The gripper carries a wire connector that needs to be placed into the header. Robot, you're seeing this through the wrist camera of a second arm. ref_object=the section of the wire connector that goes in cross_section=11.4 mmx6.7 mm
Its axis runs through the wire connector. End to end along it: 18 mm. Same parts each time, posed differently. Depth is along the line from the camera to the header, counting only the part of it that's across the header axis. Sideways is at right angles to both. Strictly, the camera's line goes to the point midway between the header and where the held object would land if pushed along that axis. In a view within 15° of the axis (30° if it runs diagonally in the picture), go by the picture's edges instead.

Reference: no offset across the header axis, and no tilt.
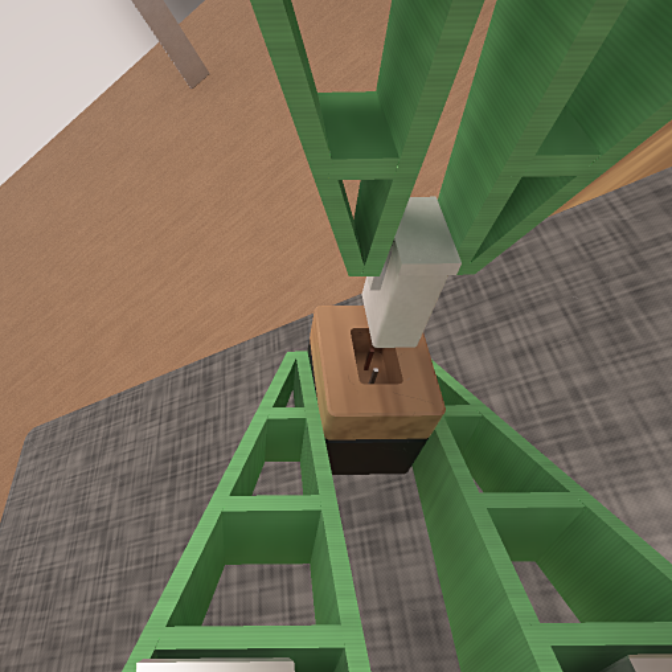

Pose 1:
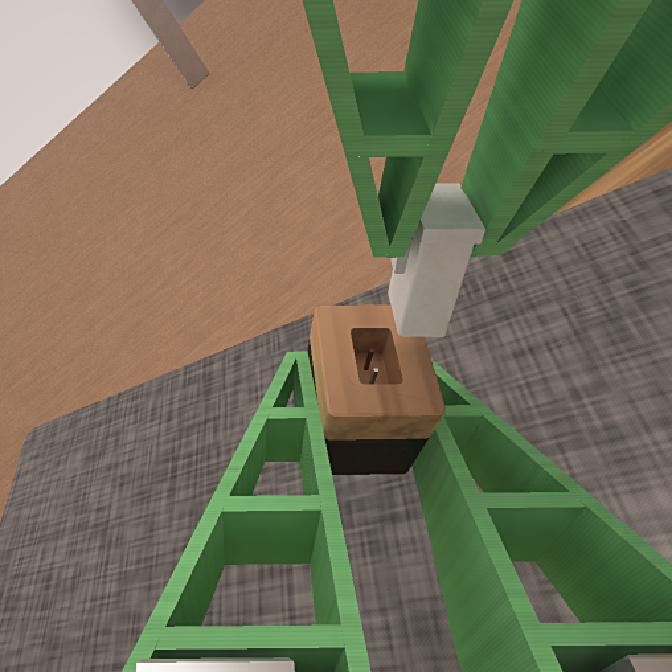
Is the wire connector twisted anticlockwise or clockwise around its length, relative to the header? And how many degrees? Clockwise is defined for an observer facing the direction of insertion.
Clockwise, 5 deg
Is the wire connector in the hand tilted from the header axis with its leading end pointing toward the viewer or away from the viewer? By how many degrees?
Toward, 10 deg
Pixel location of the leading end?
(414, 314)
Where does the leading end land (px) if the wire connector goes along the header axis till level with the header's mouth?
(397, 355)
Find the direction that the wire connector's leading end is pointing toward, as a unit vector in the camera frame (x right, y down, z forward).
[0.03, 0.74, 0.67]
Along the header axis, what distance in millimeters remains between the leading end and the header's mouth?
10.7 mm

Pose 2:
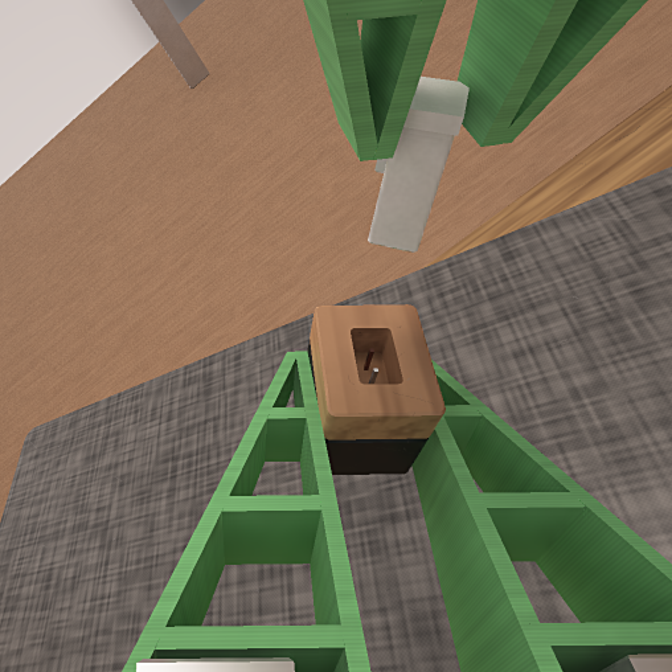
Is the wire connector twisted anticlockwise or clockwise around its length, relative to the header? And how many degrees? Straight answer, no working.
Clockwise, 22 deg
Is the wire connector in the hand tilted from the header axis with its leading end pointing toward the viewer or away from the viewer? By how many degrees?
Toward, 10 deg
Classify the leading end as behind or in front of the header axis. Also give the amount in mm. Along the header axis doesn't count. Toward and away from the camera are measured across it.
Behind, 5.0 mm
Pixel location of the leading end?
(397, 229)
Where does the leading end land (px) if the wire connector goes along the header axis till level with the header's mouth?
(366, 328)
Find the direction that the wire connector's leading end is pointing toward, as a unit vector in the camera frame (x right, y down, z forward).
[-0.03, 0.72, 0.69]
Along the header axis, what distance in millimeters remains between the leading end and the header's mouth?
22.3 mm

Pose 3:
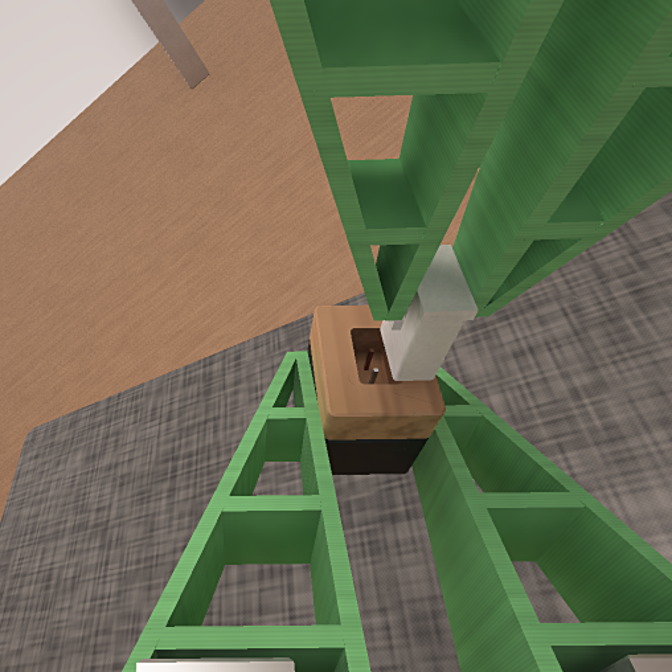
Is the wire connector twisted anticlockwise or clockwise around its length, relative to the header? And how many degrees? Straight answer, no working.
Anticlockwise, 1 deg
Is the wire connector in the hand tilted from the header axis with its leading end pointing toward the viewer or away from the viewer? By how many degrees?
0 deg
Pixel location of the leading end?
(405, 353)
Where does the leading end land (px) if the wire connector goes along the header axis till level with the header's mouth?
(404, 356)
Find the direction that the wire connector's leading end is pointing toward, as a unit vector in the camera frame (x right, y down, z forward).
[0.02, 0.59, 0.80]
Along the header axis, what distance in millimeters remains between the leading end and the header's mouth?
1.0 mm

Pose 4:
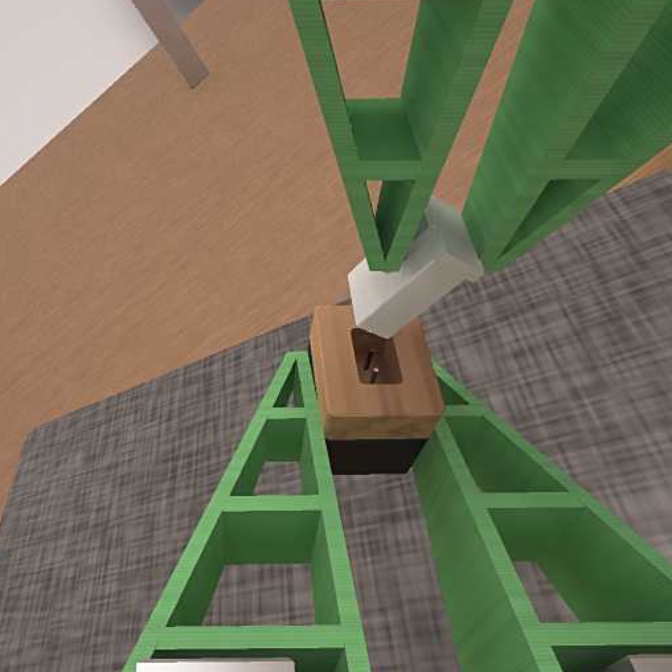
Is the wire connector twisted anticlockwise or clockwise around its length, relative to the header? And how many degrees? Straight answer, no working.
Clockwise, 1 deg
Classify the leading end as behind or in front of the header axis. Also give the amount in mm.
Behind, 2.3 mm
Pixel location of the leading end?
(366, 306)
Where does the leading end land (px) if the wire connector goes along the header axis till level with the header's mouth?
(357, 338)
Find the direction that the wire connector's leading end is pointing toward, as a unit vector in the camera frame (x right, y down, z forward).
[-0.48, 0.51, 0.71]
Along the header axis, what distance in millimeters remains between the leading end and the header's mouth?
8.3 mm

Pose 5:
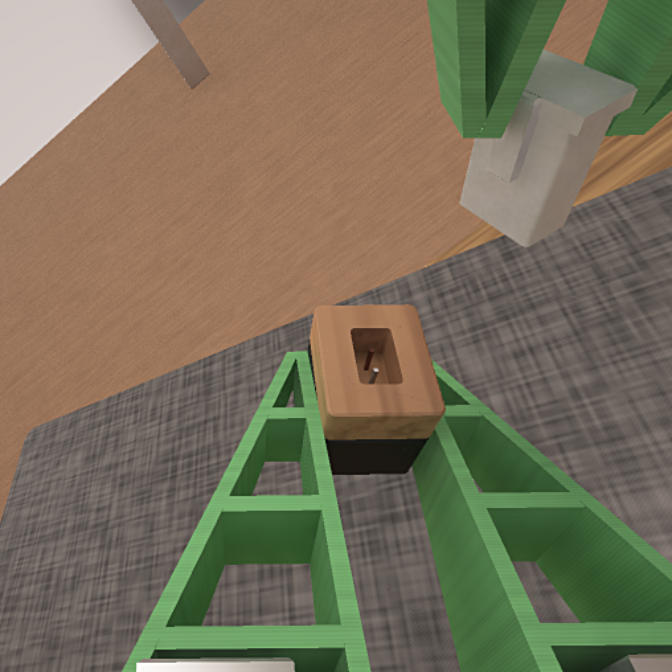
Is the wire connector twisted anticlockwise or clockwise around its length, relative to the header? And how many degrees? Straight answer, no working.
Anticlockwise, 29 deg
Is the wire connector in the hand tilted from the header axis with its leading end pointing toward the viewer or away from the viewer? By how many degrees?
Away, 5 deg
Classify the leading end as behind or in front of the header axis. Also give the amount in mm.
Behind, 8.1 mm
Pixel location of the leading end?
(509, 214)
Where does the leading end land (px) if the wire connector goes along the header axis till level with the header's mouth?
(444, 342)
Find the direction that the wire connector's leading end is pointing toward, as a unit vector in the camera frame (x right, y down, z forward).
[0.16, 0.57, 0.81]
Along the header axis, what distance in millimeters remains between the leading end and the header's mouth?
27.0 mm

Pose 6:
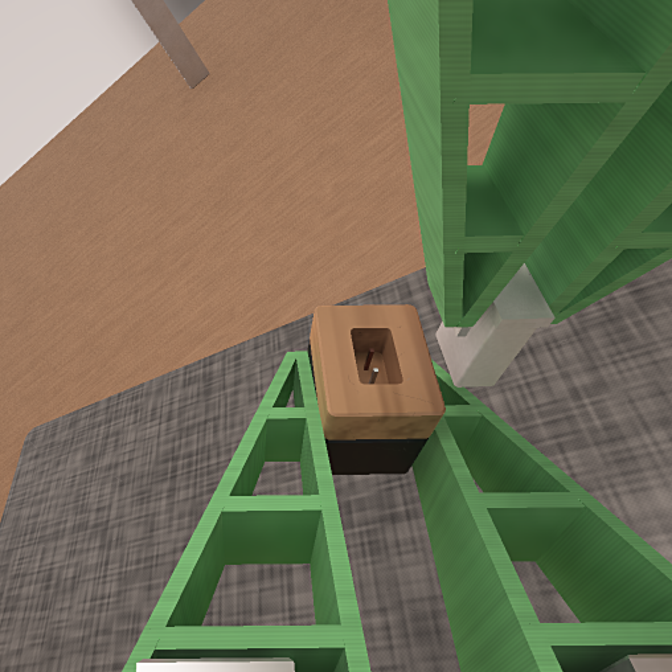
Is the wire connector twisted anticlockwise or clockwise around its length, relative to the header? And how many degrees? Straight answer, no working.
Anticlockwise, 3 deg
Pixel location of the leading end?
(463, 359)
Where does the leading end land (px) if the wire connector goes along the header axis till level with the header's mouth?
(463, 360)
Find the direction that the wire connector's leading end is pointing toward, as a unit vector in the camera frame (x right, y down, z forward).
[-0.01, 0.59, 0.80]
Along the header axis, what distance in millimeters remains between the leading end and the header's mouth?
0.2 mm

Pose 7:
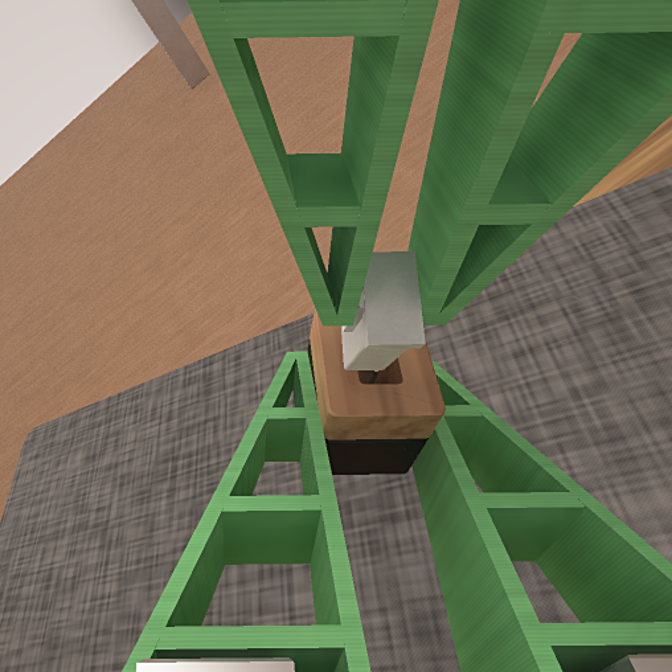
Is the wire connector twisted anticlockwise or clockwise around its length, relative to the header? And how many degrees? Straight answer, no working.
0 deg
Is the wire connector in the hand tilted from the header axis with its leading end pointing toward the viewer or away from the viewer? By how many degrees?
Away, 20 deg
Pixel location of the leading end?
(361, 336)
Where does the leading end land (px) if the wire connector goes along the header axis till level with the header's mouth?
(357, 352)
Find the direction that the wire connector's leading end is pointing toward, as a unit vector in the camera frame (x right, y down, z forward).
[0.02, 0.25, 0.97]
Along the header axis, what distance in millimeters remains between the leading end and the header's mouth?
4.4 mm
